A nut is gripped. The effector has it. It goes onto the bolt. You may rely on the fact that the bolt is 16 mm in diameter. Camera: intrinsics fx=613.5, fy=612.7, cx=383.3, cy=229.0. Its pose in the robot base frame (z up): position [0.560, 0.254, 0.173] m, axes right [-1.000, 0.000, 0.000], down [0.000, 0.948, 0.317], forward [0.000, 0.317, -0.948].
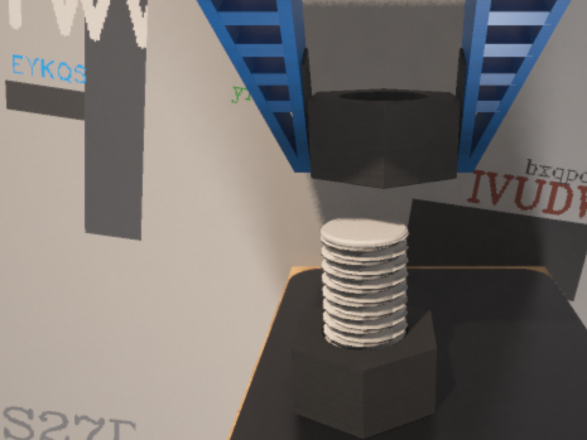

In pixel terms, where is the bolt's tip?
(364, 227)

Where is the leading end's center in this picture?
(383, 169)

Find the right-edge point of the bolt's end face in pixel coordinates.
(404, 226)

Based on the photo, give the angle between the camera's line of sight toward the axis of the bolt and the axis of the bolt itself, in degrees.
72°

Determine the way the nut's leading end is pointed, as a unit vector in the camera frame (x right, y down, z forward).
[0.00, 0.95, 0.31]

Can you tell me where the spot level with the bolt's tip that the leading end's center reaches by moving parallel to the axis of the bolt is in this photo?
(383, 211)

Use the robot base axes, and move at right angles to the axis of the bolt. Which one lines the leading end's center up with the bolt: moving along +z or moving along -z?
+z

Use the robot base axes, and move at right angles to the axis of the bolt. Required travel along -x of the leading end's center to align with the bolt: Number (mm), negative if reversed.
-3.5

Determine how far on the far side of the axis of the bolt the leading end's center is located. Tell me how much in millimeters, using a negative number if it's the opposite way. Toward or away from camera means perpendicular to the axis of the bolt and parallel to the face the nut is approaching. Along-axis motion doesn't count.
9.3

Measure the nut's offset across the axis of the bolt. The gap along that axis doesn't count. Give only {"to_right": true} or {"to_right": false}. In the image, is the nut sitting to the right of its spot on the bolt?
{"to_right": true}

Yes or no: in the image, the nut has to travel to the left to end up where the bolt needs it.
Yes

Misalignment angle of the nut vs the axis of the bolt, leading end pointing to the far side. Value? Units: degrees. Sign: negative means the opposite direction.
0

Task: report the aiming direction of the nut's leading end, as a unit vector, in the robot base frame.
[0.00, 1.00, 0.01]

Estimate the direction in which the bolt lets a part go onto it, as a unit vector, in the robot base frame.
[0.00, 1.00, 0.00]
